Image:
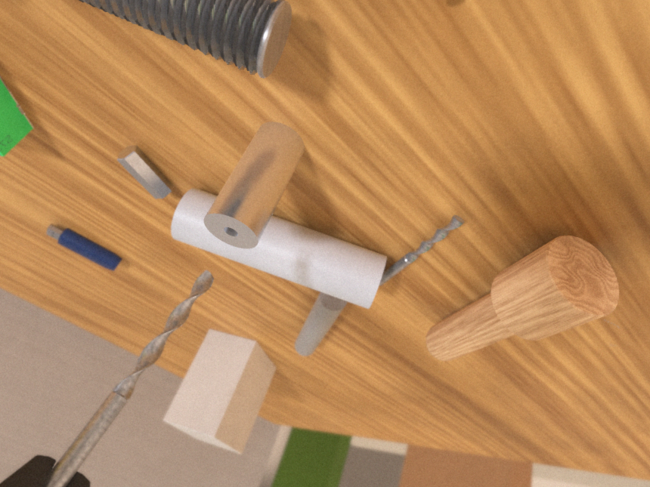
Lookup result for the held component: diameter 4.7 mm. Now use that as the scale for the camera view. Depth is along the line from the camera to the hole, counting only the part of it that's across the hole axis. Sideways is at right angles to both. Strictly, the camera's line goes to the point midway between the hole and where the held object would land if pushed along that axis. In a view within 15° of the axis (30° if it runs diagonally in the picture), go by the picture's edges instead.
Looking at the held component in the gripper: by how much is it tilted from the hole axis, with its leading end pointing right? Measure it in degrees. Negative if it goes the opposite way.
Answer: 7

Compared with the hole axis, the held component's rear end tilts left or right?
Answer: Left

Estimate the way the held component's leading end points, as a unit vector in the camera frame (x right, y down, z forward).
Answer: [0.38, -0.70, 0.61]

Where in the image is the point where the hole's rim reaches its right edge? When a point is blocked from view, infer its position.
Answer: (237, 235)

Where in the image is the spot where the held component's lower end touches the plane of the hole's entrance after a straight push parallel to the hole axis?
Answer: (231, 236)

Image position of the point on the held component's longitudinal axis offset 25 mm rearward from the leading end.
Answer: (156, 346)

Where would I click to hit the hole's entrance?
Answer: (230, 231)

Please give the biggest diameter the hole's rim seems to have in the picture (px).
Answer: 16

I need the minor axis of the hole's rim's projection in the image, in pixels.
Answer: 7

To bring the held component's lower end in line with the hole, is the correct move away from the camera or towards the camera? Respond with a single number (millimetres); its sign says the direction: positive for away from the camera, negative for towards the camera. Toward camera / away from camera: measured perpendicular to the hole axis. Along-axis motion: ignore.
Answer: -3

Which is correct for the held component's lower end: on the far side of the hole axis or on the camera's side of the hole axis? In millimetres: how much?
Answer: 3 mm to the far side

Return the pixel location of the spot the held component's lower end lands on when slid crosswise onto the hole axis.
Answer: (209, 271)

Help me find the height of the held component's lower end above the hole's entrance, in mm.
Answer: 15

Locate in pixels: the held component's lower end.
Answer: (209, 274)

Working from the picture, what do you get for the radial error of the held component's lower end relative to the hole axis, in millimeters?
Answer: 3
